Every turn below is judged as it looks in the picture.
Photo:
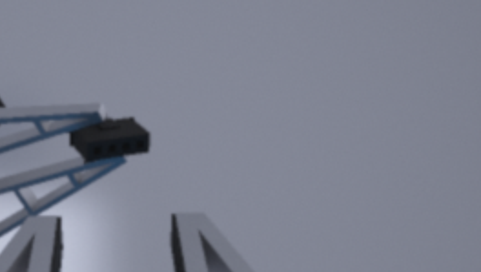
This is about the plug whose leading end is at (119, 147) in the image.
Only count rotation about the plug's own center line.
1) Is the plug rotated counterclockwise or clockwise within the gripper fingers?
Clockwise
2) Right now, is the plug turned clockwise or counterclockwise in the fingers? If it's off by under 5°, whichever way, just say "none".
Clockwise
